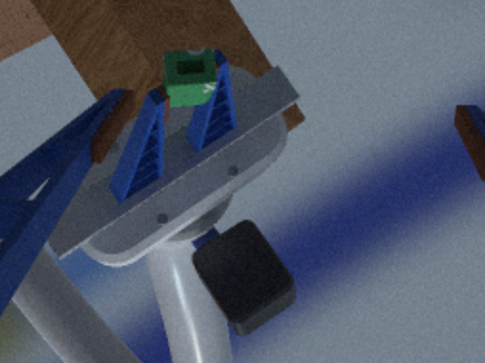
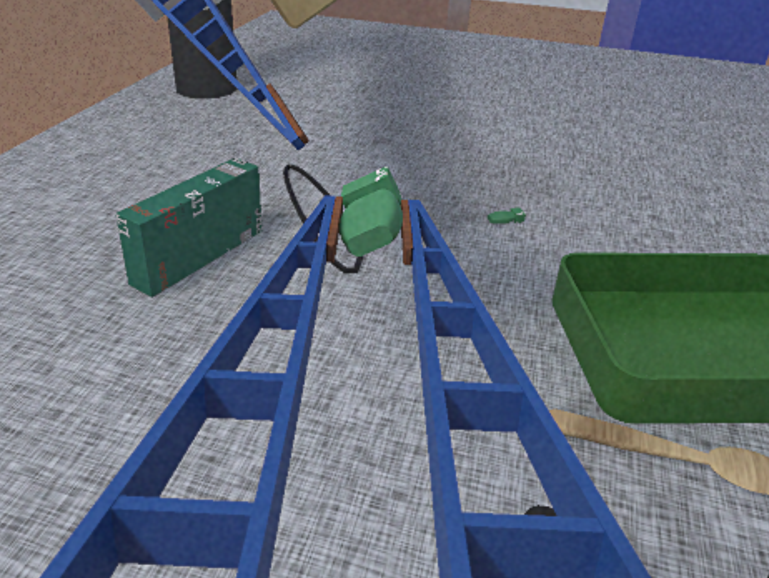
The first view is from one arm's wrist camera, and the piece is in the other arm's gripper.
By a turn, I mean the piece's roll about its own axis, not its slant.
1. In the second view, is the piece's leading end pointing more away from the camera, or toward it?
away
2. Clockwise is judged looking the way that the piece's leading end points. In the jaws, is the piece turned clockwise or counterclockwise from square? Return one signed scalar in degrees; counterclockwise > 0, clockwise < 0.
28.1
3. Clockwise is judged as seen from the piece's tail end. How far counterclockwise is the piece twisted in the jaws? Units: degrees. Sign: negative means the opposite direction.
28.1
